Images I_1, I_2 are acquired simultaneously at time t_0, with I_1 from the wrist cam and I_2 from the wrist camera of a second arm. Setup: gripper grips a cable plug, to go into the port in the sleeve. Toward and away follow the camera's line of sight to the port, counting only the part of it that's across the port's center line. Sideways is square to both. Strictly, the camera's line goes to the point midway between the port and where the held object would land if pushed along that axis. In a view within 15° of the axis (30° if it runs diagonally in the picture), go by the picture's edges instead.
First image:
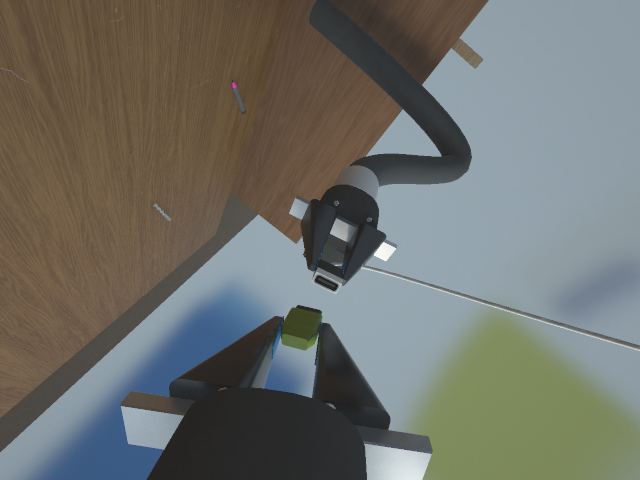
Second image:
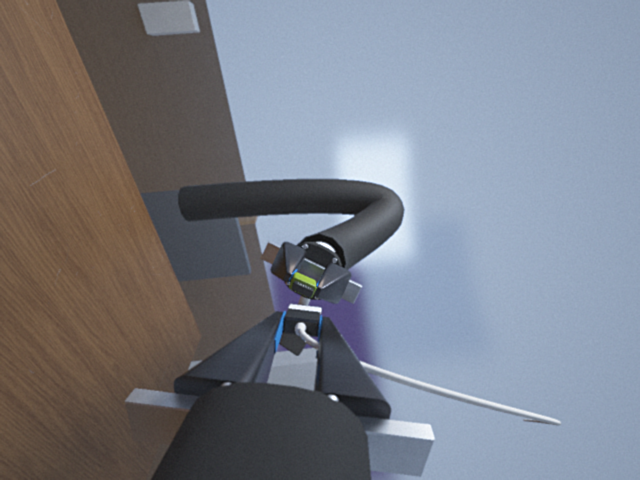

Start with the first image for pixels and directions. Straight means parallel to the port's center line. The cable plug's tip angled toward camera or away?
toward

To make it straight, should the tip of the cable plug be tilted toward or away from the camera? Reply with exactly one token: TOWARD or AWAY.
AWAY

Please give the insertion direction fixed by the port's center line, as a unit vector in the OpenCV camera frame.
[0.11, -0.33, 0.94]

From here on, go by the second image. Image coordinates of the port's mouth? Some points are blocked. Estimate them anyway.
(304, 313)

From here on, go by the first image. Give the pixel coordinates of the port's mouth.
(326, 283)

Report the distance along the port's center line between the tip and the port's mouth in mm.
28.2 mm

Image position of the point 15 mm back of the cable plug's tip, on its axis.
(301, 326)

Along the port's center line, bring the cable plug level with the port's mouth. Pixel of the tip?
(315, 288)

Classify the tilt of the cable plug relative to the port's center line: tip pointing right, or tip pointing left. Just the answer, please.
Right

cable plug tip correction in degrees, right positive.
-6

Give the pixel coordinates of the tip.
(309, 311)

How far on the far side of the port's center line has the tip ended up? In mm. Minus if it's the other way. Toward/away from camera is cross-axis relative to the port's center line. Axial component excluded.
6.3

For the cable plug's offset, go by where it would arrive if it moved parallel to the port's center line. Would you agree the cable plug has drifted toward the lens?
No

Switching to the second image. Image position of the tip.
(302, 290)

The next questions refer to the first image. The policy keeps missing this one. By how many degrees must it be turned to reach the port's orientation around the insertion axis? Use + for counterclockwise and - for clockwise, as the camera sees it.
-19°

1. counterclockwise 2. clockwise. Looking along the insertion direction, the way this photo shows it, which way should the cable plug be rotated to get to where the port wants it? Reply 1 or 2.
2

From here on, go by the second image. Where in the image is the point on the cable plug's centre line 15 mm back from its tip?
(302, 284)

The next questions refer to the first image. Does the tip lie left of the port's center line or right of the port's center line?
Left

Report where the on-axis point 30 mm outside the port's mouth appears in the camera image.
(321, 307)

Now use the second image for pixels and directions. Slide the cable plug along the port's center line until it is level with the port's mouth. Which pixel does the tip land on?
(297, 301)

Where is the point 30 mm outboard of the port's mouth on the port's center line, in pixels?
(308, 300)

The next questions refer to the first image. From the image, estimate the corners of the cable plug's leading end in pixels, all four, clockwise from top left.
(296, 304), (322, 310), (321, 318), (296, 312)
